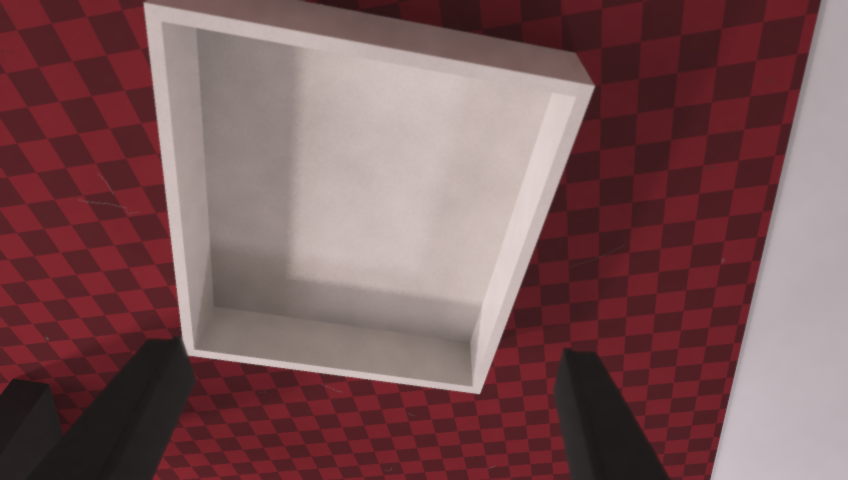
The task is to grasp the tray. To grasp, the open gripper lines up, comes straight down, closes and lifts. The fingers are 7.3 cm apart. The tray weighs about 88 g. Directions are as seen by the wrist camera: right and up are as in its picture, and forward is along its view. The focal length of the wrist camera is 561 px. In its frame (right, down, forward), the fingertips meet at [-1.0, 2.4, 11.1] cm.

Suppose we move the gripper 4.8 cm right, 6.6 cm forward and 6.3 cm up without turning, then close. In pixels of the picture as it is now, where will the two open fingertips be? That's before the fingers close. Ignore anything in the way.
[427, 113] and [659, 119]

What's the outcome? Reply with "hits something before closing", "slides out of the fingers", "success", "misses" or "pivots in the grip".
success
